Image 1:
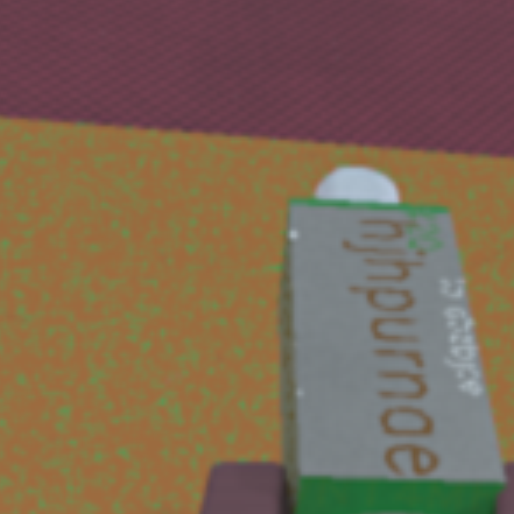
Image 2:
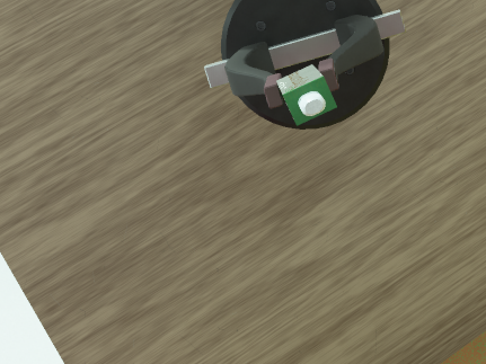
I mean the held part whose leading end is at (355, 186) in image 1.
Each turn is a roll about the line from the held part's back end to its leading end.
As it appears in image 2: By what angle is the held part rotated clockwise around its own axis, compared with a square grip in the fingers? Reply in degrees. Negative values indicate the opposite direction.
-8
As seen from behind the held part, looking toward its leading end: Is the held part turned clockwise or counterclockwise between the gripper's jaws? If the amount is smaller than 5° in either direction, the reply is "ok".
clockwise
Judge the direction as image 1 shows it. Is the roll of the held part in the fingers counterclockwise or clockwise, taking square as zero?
clockwise
